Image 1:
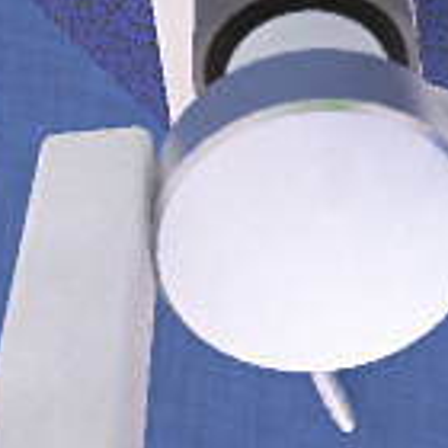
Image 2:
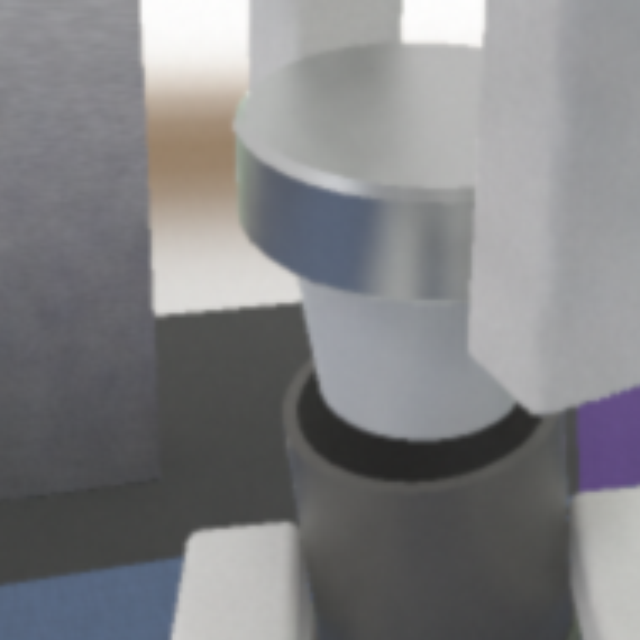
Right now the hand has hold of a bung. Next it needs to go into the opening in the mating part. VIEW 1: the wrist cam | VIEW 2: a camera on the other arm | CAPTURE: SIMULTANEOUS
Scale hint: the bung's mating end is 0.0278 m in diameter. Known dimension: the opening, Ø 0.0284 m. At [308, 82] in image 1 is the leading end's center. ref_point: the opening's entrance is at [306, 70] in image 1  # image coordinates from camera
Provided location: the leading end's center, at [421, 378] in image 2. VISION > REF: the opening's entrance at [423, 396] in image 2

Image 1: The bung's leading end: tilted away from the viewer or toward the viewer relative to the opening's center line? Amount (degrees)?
away, 7 degrees

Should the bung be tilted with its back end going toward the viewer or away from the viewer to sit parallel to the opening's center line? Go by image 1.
away

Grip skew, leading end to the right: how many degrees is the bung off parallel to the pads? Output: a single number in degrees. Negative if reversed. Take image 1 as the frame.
0
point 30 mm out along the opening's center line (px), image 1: [320, 236]
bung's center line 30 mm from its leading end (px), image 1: [319, 229]
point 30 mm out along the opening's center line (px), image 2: [399, 163]
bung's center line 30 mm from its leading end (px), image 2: [428, 133]
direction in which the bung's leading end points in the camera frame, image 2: [-0.05, 0.90, 0.43]
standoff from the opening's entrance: 2.5 mm
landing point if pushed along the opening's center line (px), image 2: [422, 397]
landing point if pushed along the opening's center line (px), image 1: [307, 70]

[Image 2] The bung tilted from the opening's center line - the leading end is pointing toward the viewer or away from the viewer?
toward

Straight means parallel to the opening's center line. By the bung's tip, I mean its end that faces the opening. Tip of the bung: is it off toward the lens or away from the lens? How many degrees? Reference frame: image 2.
Toward the lens, 3°
